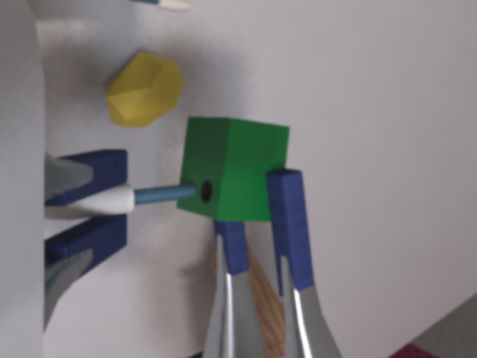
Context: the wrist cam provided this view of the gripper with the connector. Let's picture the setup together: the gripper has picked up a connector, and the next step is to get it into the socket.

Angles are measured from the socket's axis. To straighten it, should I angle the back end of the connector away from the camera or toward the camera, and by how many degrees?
Toward the camera, 3 degrees

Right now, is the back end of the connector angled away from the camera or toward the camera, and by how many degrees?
Away from the camera, 3 degrees

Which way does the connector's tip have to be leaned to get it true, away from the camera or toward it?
Away

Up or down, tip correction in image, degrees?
Down 9°

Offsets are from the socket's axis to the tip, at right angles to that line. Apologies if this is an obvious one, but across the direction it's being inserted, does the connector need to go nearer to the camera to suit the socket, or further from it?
nearer

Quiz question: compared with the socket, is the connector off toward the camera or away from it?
Away from it
